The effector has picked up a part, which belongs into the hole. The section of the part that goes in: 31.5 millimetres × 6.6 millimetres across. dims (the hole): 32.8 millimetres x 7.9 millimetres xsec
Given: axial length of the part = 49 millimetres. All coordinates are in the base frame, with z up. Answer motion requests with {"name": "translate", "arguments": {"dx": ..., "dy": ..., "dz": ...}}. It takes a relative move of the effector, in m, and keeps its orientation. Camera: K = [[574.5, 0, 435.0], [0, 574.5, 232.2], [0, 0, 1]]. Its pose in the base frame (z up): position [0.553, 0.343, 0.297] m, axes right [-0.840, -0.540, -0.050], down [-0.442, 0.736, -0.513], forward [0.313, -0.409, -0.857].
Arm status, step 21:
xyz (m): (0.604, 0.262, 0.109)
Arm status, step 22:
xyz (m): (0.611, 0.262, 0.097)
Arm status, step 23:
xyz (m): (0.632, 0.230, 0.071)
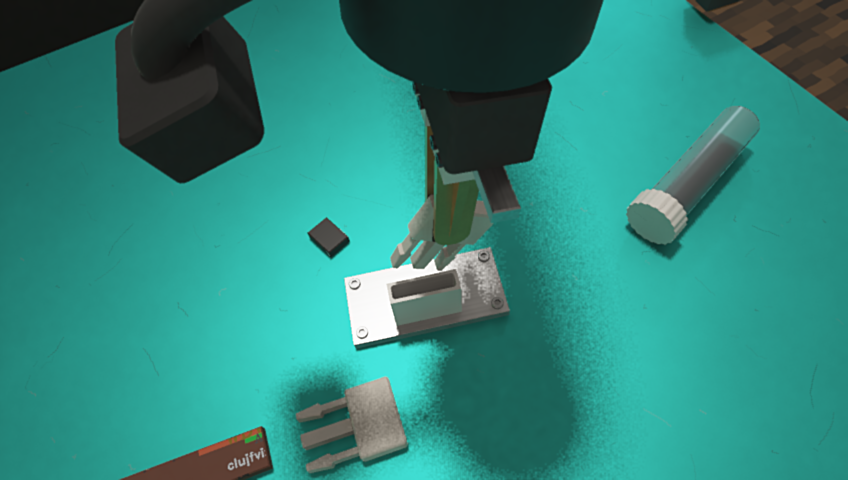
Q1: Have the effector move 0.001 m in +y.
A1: {"name": "translate", "arguments": {"dx": 0.000, "dy": 0.001, "dz": 0.000}}
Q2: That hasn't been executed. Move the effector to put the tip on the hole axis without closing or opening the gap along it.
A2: {"name": "translate", "arguments": {"dx": -0.007, "dy": 0.005, "dz": 0.000}}
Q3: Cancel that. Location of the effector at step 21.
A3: (0.604, 0.262, 0.109)
